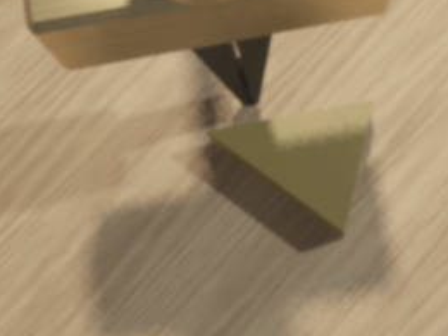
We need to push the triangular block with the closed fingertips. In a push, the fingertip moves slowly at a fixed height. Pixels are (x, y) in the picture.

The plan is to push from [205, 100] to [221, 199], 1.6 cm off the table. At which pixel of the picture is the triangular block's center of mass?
[308, 159]

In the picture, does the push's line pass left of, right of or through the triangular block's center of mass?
Left of it

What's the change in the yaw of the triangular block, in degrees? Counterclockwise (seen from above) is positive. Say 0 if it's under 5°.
39
